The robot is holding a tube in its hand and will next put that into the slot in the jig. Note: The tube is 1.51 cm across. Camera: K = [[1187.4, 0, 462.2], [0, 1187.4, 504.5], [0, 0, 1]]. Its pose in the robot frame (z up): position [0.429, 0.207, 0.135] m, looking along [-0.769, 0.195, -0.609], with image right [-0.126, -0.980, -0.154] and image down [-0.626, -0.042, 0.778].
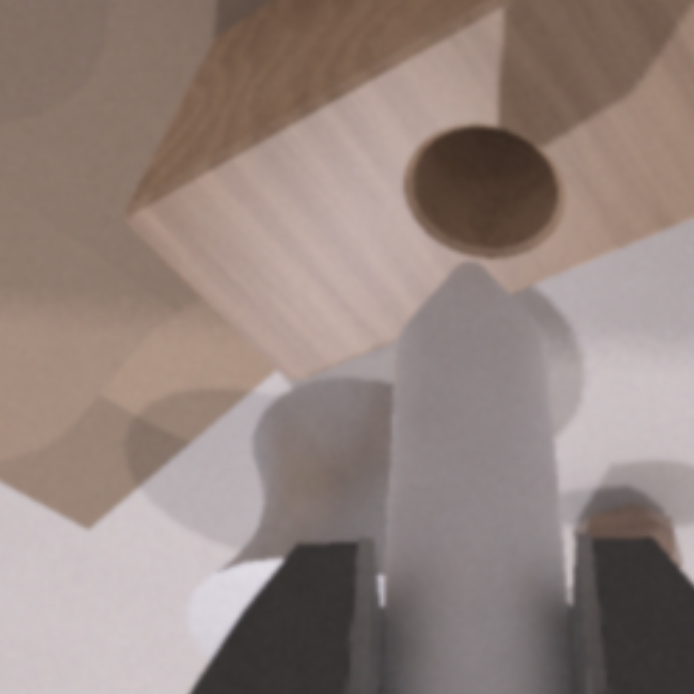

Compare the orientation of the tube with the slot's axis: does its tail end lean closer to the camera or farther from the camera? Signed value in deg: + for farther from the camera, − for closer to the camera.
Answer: -8

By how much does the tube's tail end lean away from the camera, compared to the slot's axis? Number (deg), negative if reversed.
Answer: -8

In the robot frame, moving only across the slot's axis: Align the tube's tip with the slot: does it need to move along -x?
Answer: No

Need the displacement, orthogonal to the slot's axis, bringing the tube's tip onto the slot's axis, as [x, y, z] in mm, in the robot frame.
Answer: [2.3, -0.2, 0.0]

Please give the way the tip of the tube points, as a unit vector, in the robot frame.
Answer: [-0.08, 0.17, -0.98]

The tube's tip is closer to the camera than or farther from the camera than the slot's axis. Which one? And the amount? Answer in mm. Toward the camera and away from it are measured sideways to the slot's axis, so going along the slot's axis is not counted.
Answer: Farther, 2.3 mm

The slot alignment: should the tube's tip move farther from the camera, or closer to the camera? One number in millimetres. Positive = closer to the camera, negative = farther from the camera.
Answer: 2.3

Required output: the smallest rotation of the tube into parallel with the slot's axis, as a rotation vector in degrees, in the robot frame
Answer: [-10, -5, 0]

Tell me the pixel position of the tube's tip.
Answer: x=470, y=275

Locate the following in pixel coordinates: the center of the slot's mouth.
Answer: x=483, y=194

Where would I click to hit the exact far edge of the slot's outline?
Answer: x=471, y=250

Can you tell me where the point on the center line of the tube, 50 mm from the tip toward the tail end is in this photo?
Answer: x=476, y=646

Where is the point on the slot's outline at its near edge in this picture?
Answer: x=498, y=133

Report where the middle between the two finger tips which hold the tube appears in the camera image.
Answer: x=476, y=603

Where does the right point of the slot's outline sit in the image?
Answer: x=555, y=212

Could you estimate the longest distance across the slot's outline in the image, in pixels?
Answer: 148 px

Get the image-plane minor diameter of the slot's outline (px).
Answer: 120 px

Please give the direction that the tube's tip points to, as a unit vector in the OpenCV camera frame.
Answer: [-0.01, -0.72, 0.70]

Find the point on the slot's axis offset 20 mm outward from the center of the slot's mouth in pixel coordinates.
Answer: x=455, y=316

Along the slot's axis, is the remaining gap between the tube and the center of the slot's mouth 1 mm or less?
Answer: No

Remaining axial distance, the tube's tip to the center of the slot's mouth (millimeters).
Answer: 11.0 mm

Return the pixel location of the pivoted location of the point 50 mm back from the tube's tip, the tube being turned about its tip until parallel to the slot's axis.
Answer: x=378, y=675

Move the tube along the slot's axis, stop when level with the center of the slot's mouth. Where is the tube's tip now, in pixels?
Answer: x=484, y=211

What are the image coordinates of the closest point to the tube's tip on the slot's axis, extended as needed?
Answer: x=469, y=258
